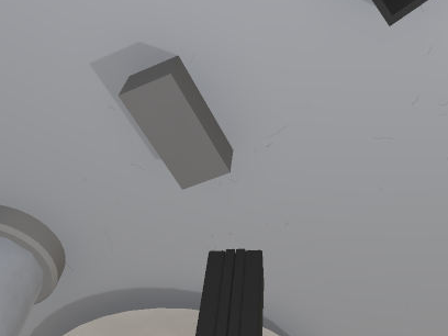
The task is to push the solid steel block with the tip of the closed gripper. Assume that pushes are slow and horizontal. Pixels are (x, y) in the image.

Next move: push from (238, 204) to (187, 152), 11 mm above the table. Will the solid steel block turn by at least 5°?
Yes.
